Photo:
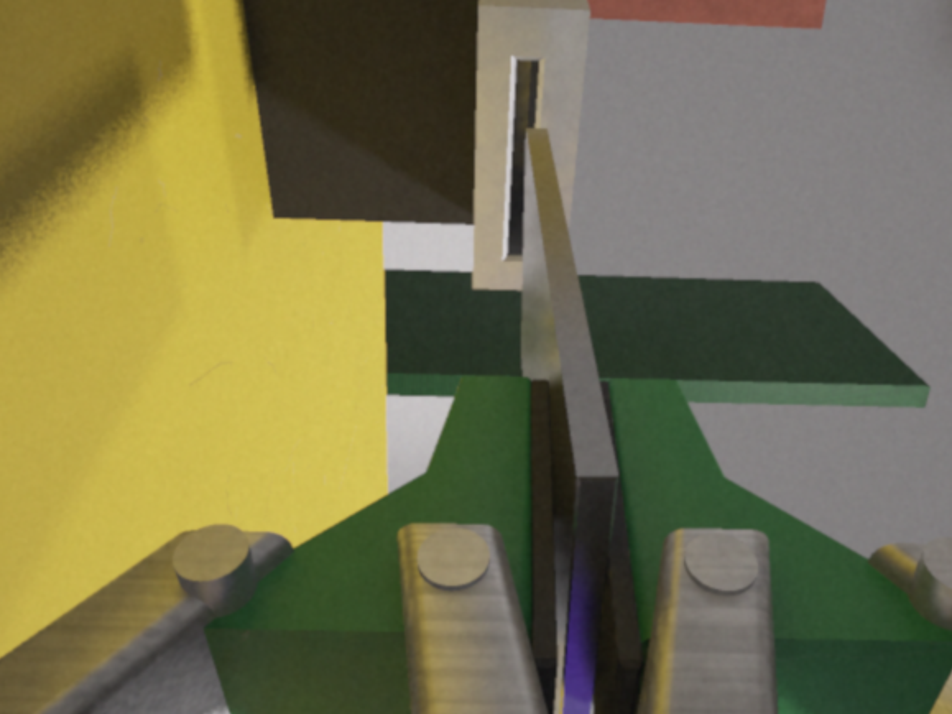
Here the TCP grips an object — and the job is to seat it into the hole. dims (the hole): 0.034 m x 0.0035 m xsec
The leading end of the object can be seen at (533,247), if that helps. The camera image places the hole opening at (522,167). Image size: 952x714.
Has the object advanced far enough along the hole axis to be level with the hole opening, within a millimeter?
no
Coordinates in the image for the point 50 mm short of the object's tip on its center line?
(568,532)
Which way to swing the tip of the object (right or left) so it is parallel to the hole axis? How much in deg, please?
right, 2°
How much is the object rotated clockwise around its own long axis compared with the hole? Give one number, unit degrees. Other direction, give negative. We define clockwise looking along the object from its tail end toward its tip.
-2
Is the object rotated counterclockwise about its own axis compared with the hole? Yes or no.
yes
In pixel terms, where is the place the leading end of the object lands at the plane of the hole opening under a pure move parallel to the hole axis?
(527,160)
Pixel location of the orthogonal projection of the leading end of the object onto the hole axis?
(527,255)
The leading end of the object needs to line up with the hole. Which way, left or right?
left
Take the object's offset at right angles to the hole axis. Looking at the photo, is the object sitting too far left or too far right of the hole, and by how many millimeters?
Too far right, 0.9 mm
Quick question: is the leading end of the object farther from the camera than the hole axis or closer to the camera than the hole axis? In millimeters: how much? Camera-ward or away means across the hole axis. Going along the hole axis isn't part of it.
closer, 1.2 mm
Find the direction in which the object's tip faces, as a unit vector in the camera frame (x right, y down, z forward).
[-0.05, -0.55, 0.83]
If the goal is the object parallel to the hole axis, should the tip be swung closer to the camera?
yes
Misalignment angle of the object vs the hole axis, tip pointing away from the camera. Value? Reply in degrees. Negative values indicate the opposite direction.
3
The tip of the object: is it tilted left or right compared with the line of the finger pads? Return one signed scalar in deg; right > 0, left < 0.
-3
